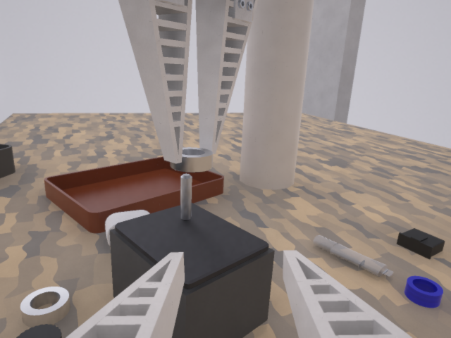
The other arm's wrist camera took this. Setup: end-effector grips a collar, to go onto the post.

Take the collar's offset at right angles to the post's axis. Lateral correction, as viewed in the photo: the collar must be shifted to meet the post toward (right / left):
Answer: Left
